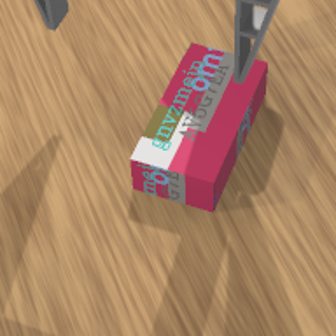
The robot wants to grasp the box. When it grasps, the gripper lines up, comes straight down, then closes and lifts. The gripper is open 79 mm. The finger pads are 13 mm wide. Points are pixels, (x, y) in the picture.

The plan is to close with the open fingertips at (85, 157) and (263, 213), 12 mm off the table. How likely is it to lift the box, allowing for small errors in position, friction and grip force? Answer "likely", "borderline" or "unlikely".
likely
